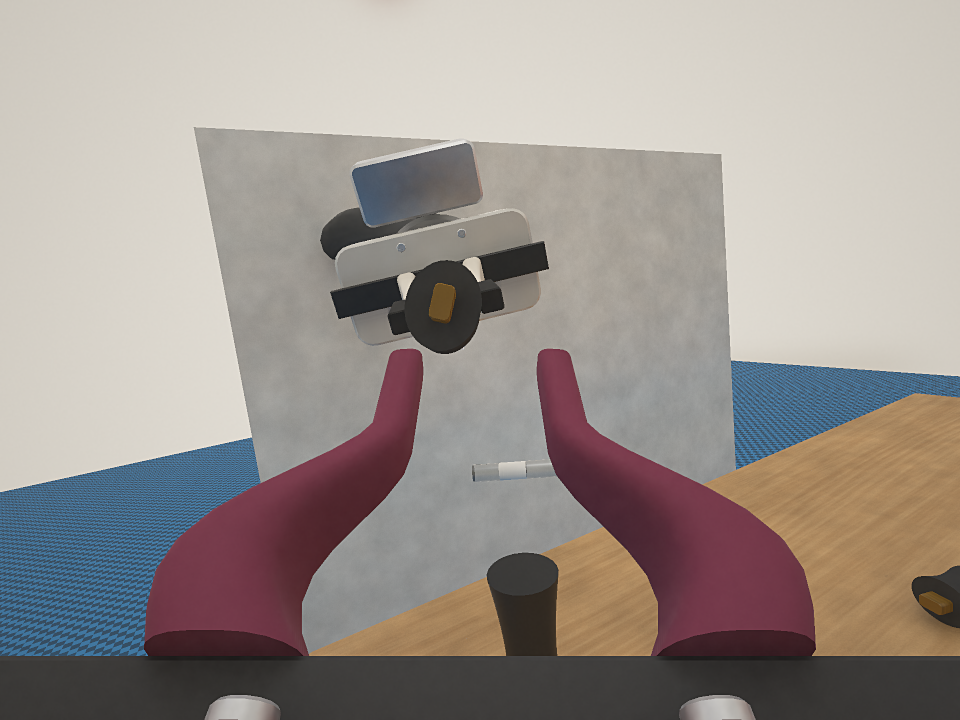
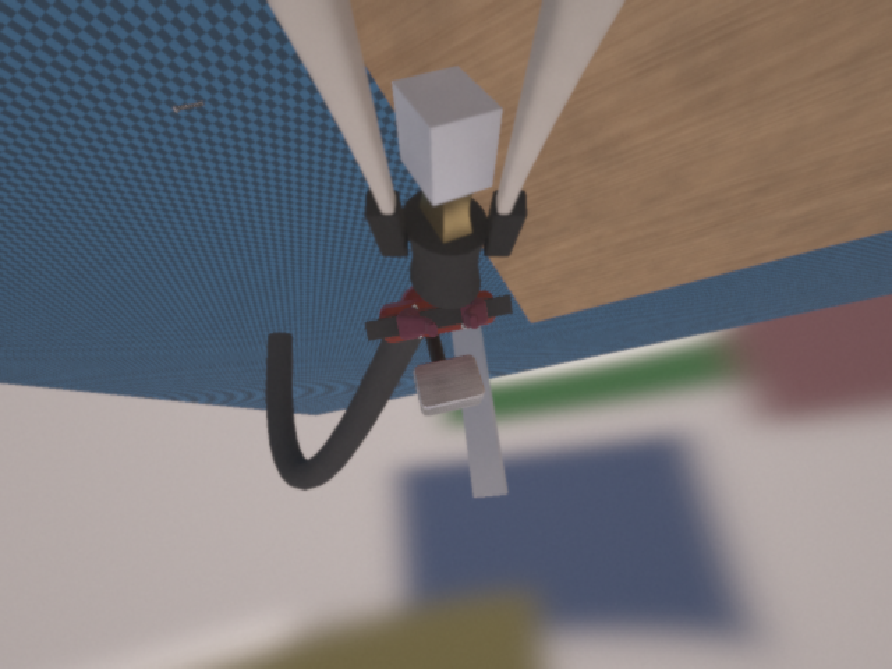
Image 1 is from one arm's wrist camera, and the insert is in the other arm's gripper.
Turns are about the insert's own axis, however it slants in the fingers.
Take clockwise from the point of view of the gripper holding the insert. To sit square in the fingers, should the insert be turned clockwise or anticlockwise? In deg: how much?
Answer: 26° clockwise
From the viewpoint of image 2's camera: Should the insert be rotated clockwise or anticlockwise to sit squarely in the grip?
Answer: Clockwise
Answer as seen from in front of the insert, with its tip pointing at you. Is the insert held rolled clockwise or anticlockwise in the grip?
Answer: Clockwise
